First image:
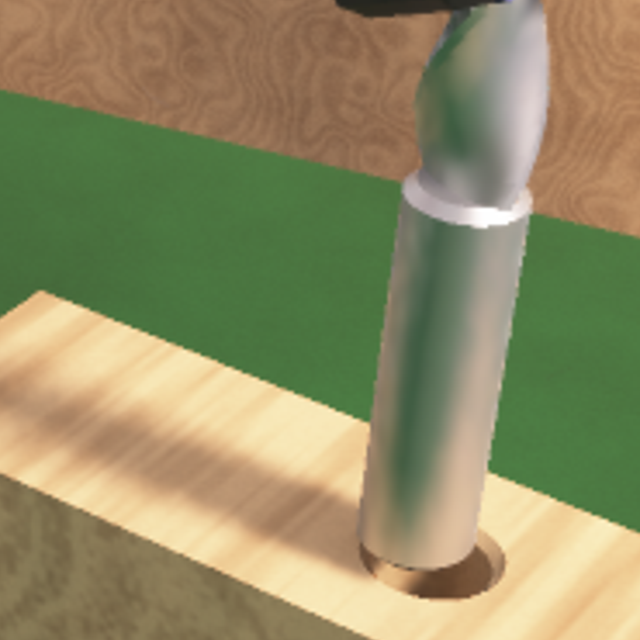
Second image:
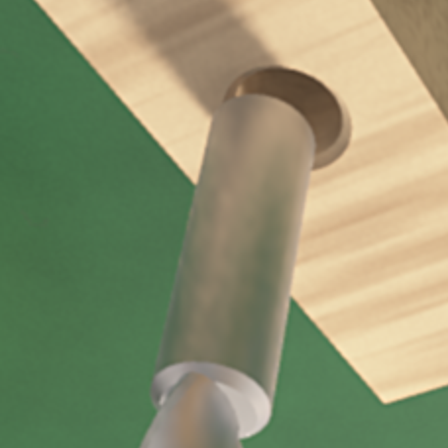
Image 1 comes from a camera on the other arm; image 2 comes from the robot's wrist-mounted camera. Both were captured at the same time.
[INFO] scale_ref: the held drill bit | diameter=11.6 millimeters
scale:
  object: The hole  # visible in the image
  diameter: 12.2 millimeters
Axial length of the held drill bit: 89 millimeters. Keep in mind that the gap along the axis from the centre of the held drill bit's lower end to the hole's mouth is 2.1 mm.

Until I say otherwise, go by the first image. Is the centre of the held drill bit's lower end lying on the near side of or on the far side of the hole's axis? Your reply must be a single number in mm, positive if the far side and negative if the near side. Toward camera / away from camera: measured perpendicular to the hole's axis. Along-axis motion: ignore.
-1.3
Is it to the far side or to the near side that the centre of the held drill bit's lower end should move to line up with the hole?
Far side
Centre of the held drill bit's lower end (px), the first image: (414, 542)
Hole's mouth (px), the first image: (432, 555)
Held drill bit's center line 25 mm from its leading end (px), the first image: (447, 325)
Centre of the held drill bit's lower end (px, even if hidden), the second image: (264, 131)
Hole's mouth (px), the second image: (287, 120)
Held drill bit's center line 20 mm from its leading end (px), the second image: (238, 261)
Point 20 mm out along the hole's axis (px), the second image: (264, 249)
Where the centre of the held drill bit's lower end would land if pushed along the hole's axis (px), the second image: (266, 118)
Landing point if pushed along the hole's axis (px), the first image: (411, 560)
